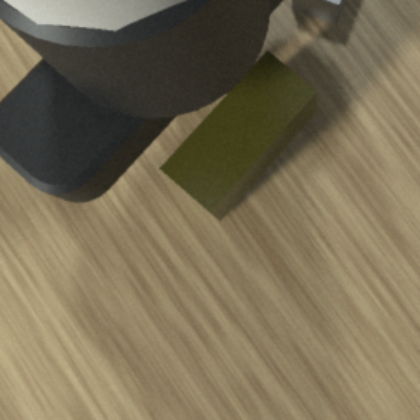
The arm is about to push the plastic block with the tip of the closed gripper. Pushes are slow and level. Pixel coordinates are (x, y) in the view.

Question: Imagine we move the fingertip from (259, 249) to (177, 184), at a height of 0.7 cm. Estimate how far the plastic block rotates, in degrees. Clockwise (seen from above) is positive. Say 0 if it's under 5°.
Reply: 46
